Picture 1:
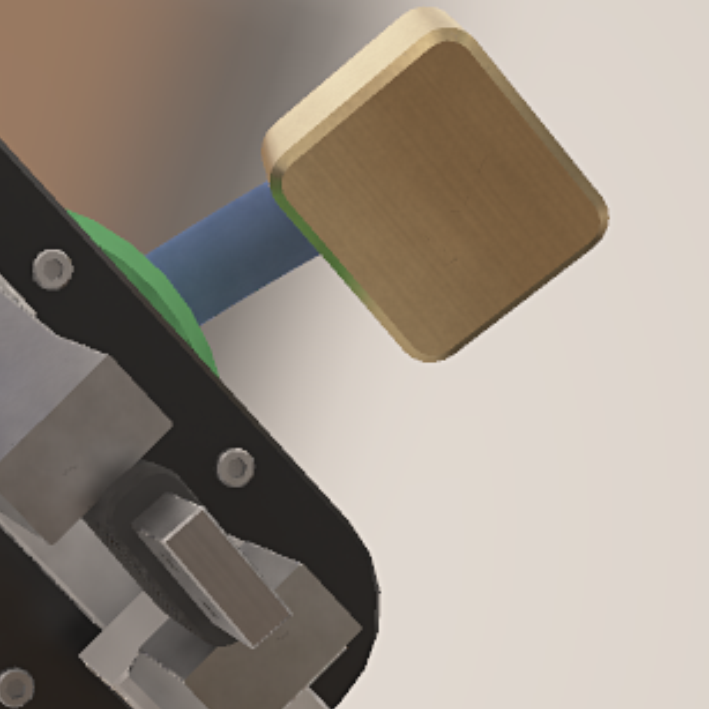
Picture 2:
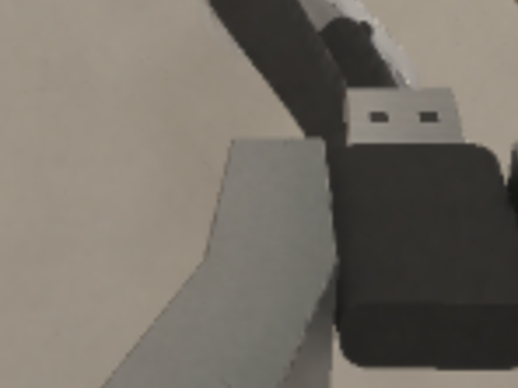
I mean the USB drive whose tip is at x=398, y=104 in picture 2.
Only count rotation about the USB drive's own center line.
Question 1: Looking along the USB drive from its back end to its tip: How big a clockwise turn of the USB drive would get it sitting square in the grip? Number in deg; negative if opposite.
3.3
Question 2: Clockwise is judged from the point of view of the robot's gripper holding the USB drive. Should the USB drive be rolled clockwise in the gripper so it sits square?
yes
